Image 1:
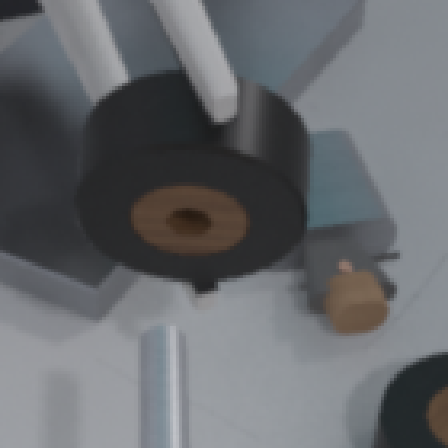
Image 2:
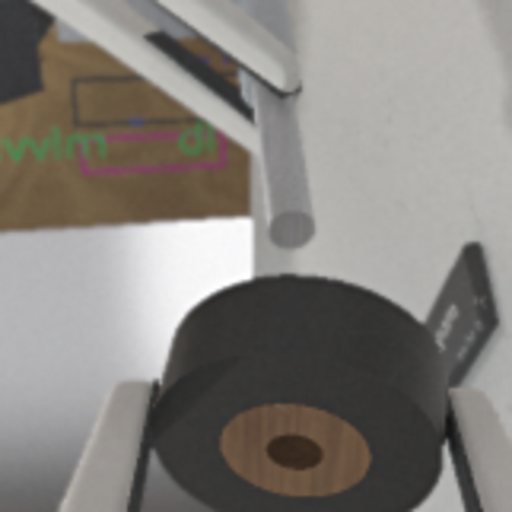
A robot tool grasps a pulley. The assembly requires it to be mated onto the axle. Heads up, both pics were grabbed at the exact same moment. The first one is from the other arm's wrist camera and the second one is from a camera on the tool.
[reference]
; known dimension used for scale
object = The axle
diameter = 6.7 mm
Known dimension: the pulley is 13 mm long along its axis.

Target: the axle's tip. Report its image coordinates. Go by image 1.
(162, 341)

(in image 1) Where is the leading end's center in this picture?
(189, 222)

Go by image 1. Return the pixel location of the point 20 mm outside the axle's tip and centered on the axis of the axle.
(160, 238)

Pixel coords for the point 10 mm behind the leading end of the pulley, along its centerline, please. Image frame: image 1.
(194, 167)

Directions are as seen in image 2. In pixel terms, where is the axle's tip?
(291, 230)

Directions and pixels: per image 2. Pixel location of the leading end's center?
(307, 370)

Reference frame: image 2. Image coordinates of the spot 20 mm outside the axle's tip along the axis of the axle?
(304, 325)

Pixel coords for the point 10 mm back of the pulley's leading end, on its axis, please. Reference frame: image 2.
(298, 431)

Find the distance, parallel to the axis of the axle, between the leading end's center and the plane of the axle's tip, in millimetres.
24 mm

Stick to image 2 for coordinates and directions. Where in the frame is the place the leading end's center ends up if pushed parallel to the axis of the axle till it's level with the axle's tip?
(292, 255)

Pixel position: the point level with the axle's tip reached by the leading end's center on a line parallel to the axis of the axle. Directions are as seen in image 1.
(194, 342)

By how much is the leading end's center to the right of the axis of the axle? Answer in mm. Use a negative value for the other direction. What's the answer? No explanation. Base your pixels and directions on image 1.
4

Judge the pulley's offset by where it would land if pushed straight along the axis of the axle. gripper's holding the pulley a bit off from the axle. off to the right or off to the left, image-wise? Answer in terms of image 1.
to the right

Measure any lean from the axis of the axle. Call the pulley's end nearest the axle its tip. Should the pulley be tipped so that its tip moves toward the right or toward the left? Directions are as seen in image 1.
Its tip should move toward the right.

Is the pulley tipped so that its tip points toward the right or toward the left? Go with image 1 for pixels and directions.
Its tip points toward the left.

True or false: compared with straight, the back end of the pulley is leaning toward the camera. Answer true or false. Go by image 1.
true

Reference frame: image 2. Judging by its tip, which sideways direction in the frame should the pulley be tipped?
Left

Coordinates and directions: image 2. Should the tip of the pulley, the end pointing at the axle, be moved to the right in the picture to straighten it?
No

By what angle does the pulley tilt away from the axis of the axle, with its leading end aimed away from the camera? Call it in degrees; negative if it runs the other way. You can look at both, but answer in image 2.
-4
